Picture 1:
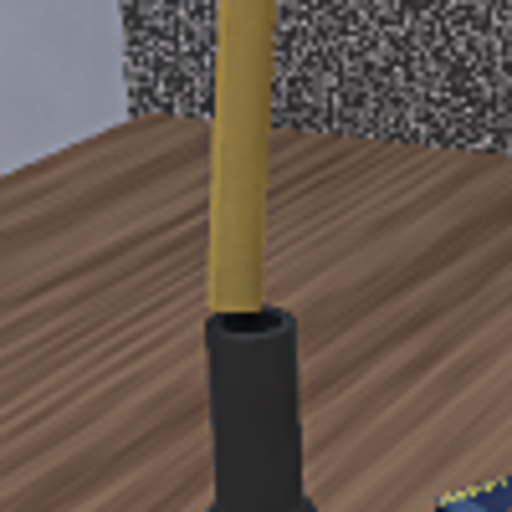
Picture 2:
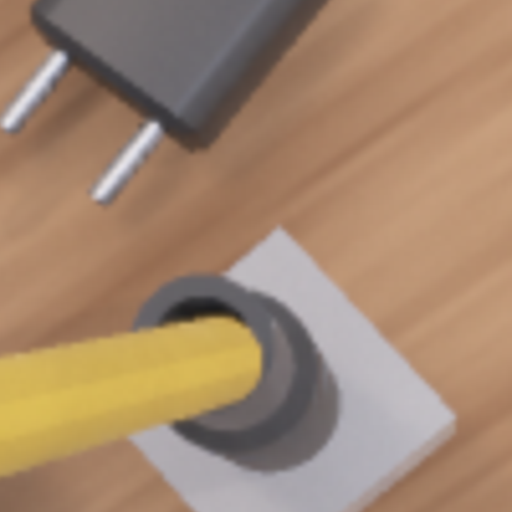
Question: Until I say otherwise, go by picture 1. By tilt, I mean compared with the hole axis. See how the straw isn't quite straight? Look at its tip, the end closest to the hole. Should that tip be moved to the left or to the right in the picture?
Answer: Right

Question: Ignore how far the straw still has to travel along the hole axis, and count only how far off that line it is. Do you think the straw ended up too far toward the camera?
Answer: No

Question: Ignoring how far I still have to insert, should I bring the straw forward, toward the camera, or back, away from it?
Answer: I should bring it forward.

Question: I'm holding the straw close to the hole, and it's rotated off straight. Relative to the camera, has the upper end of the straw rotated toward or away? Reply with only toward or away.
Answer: away

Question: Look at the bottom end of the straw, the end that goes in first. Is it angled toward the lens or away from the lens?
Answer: toward

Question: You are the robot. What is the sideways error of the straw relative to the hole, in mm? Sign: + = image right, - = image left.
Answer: -2 mm

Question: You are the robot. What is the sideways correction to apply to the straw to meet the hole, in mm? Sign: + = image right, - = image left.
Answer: +2 mm
